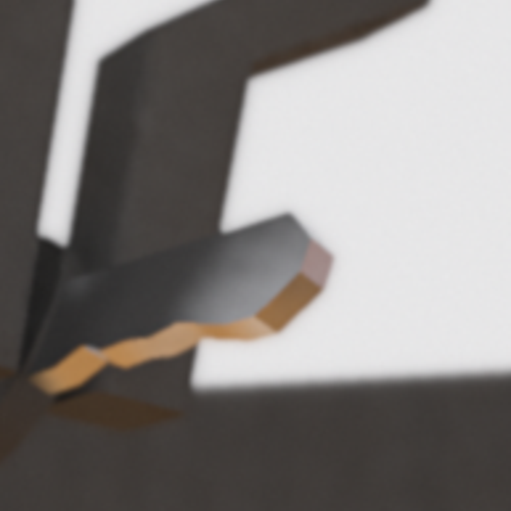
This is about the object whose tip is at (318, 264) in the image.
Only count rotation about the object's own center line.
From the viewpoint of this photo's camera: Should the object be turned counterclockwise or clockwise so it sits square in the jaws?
counterclockwise
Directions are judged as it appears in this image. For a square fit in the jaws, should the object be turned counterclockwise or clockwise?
counterclockwise
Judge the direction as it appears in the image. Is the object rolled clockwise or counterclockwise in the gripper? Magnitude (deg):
clockwise, 15°
